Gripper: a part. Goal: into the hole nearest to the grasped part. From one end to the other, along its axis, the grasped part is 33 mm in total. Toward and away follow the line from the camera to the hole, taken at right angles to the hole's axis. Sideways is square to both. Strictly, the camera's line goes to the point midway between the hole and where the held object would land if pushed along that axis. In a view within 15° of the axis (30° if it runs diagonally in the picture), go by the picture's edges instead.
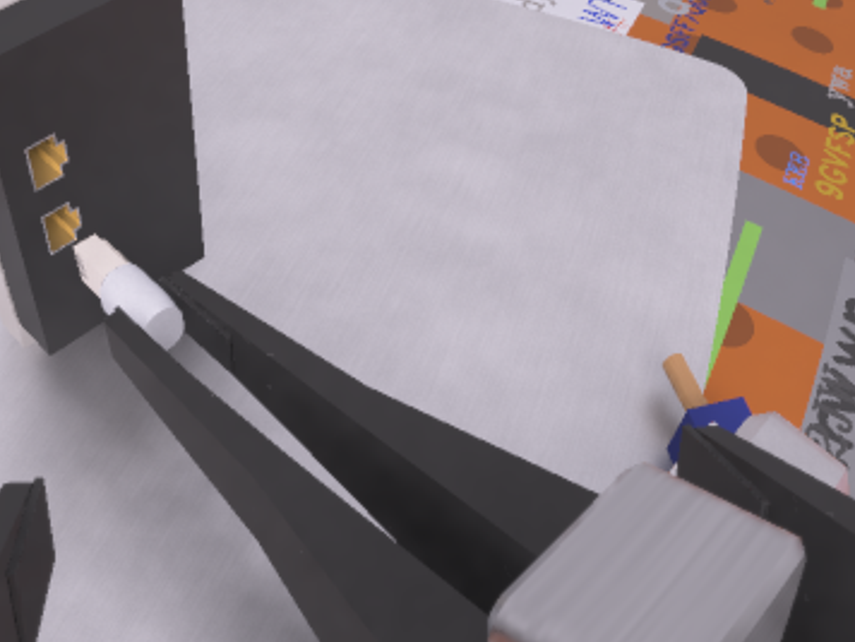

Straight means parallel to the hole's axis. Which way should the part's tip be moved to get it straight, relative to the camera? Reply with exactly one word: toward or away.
toward
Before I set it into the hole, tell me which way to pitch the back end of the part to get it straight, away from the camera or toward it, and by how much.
Away from the camera by 4°
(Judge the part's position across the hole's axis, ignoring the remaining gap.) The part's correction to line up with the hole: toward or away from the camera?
Toward
